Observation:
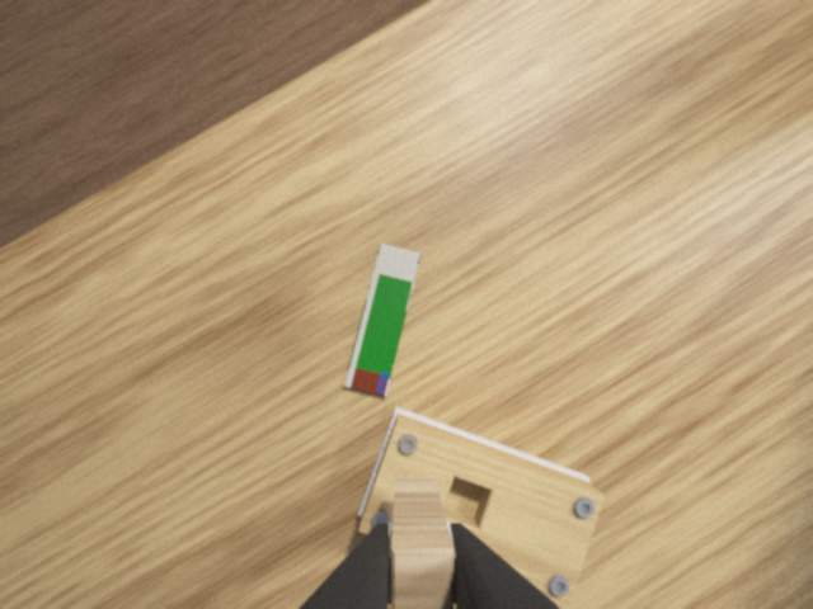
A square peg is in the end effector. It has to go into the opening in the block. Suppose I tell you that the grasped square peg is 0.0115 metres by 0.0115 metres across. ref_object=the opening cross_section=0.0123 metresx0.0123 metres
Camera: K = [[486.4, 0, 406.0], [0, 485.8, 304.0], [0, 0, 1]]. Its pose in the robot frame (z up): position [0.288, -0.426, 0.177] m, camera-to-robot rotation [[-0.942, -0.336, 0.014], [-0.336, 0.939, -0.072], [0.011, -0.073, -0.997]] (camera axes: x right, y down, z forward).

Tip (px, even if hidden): [415, 498]
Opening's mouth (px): [466, 503]
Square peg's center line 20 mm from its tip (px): [417, 524]
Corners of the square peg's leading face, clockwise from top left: [397, 479], [433, 479], [433, 516], [397, 516]
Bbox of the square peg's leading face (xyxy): [397, 479, 433, 516]
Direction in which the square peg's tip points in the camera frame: [-0.01, 0.07, 1.00]
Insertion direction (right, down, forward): [-0.01, 0.07, 1.00]
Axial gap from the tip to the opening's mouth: 14 mm
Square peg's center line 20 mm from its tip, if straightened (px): [417, 524]
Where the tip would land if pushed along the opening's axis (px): [413, 483]
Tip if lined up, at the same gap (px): [473, 520]
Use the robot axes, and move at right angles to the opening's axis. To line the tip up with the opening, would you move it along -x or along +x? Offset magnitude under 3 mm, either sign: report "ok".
-x
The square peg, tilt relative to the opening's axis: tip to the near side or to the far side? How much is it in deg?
0°
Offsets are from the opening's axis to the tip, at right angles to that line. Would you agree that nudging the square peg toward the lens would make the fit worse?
Yes
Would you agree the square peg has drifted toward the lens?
Yes
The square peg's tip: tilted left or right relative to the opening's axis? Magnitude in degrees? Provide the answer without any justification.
0°
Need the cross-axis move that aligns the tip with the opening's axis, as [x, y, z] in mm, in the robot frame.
[-17.5, 0.4, 0.0]
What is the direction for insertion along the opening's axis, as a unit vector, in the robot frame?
[0.00, 0.00, -1.00]
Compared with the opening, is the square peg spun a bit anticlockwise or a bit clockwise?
anticlockwise
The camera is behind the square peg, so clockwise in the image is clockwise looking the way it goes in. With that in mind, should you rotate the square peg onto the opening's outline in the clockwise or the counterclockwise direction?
Rotate it in the clockwise direction.
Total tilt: 0°
